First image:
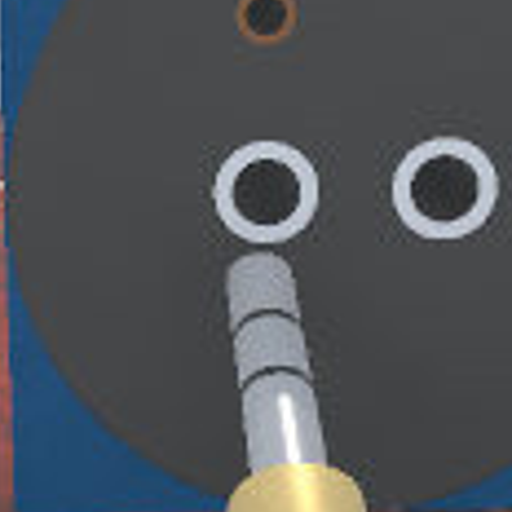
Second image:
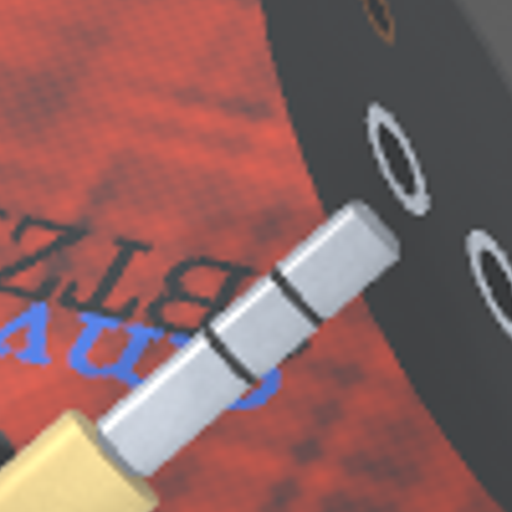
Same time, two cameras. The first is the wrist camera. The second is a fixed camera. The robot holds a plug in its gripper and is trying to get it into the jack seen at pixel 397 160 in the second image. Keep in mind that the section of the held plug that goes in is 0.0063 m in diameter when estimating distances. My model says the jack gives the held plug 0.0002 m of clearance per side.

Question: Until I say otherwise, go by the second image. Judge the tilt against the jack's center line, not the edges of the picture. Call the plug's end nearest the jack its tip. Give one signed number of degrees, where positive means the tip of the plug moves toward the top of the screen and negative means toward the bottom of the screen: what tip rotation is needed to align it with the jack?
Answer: -17
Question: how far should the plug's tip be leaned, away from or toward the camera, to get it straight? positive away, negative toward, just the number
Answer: +19°
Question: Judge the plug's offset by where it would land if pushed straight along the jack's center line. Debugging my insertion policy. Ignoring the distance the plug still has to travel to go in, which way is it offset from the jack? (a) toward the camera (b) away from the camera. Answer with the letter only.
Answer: b
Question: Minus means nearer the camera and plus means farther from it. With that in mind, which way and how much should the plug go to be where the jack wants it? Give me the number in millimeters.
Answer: -6.3 mm
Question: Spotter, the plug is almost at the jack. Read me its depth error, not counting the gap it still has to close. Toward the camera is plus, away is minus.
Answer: -6.3 mm
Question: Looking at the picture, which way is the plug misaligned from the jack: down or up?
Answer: Down
